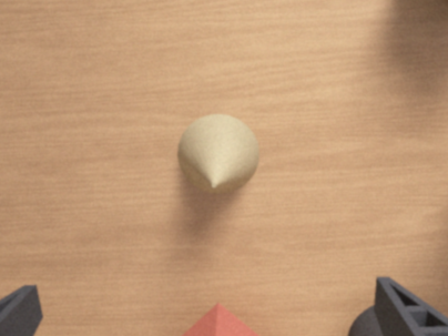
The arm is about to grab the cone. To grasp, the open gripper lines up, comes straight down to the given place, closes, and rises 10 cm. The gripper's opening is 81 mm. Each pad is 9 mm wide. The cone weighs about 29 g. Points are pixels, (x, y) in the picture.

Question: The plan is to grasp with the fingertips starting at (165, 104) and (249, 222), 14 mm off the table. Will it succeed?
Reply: Yes
